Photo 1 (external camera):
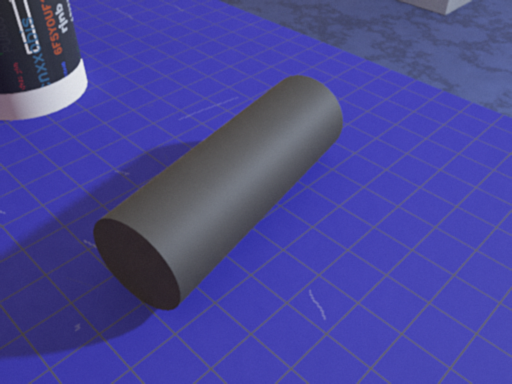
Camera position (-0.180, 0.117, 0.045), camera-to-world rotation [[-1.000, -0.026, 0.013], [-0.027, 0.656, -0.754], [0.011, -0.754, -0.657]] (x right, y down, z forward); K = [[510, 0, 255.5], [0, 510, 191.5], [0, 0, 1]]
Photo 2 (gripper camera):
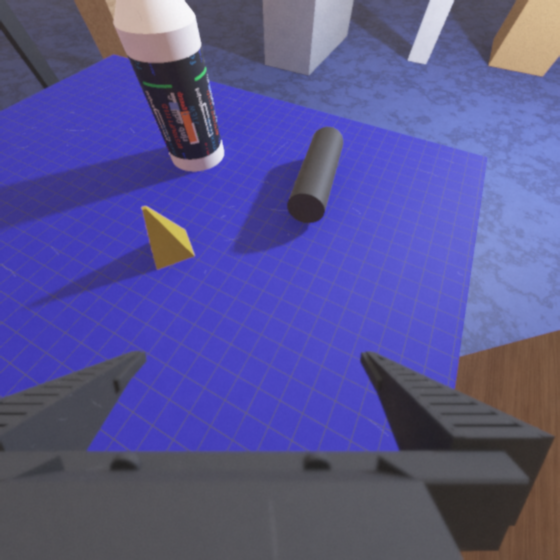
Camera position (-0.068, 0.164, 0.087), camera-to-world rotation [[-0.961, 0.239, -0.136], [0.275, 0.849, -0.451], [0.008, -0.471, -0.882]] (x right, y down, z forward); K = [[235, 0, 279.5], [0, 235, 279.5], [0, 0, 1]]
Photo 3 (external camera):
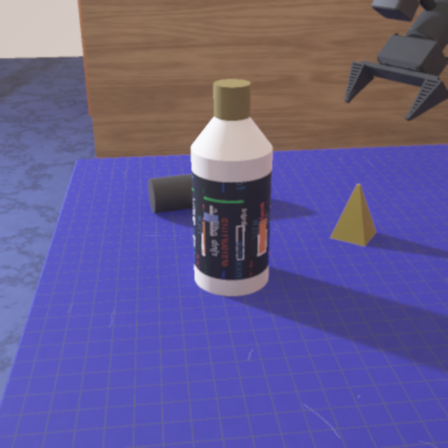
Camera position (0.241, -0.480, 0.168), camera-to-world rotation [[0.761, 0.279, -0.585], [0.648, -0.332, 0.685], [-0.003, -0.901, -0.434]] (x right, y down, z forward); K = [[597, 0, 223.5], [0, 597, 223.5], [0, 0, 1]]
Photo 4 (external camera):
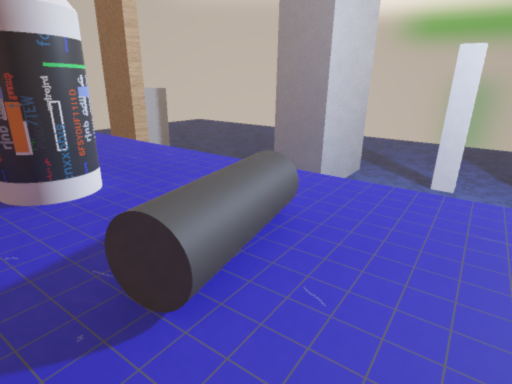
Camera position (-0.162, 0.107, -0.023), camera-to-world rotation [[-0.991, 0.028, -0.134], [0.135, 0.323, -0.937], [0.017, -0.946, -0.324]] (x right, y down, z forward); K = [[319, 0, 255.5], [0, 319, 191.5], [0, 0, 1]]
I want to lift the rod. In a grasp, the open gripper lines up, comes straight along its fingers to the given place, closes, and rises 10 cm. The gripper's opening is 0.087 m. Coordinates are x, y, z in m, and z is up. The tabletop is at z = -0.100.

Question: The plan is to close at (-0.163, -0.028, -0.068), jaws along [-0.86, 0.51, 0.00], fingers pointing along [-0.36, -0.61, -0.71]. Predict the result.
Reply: It slips out of the fingers as they lift.
